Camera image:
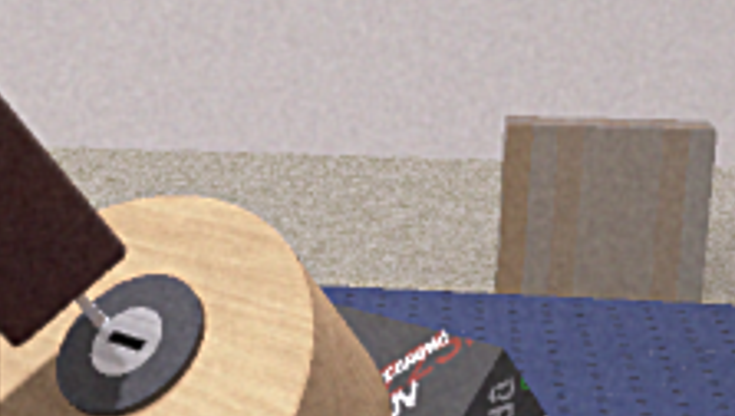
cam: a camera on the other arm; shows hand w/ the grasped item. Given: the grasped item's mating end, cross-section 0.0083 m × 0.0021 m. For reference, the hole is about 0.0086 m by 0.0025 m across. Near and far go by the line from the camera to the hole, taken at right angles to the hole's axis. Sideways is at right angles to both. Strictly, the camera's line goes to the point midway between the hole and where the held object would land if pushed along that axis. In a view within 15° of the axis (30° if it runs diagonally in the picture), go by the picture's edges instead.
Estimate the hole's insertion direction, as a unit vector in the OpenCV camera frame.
[0.53, 0.59, 0.61]
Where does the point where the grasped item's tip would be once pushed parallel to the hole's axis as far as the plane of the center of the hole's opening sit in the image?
(123,346)
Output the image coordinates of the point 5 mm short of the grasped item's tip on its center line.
(87,305)
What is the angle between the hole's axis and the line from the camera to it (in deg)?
49
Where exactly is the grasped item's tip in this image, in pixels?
(102,322)
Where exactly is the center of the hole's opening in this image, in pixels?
(126,341)
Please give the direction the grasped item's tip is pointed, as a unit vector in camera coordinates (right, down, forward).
[0.54, 0.58, 0.61]
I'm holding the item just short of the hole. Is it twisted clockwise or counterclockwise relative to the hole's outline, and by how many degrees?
Clockwise, 23 degrees.
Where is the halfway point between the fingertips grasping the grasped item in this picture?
(21,237)
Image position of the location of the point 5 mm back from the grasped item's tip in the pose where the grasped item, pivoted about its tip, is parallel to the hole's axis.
(87,305)
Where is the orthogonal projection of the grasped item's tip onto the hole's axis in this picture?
(105,317)
